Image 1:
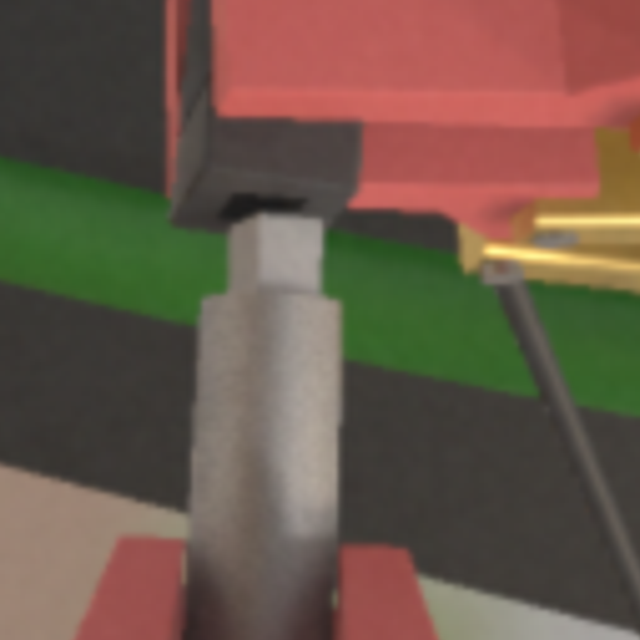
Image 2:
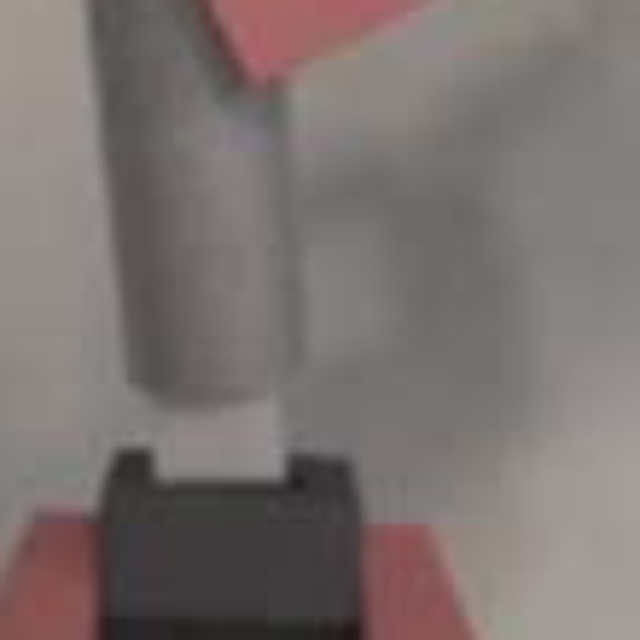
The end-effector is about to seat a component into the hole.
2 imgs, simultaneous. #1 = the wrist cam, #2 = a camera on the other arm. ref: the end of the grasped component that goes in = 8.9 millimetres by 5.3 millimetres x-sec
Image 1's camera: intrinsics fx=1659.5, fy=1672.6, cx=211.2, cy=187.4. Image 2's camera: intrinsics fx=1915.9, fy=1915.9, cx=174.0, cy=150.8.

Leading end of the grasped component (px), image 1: (273, 222)
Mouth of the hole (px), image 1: (260, 211)
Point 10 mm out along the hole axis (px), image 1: (251, 322)
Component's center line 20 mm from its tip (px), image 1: (265, 455)
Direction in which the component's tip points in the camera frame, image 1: [0.04, -0.98, 0.19]
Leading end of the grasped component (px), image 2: (228, 468)
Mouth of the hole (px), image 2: (232, 474)
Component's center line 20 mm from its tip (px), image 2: (201, 181)
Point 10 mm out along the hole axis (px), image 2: (236, 332)
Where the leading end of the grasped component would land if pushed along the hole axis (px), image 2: (228, 479)
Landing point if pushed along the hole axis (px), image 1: (274, 213)

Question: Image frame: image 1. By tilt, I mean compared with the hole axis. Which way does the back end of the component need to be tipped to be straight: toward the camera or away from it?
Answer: The back end needs to be tipped toward the camera.

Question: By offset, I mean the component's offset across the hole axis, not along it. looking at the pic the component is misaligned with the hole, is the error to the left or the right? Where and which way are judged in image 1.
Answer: to the right

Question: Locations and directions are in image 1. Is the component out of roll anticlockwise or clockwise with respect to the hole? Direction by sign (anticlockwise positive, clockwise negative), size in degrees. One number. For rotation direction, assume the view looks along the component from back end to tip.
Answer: -10

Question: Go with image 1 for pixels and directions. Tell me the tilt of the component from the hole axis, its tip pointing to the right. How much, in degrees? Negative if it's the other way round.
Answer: -2
